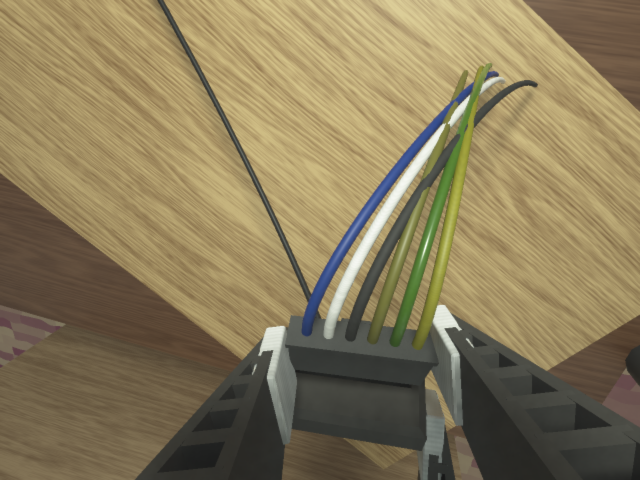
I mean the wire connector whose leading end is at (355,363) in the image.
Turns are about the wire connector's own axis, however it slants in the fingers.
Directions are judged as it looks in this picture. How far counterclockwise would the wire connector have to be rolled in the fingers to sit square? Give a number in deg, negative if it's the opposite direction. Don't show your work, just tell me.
11
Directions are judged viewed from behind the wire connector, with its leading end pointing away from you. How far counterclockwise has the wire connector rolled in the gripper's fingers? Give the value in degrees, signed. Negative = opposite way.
-11
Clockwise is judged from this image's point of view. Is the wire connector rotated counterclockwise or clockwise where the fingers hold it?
clockwise
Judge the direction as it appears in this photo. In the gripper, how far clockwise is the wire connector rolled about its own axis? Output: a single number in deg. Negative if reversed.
11
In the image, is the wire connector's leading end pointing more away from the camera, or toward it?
away
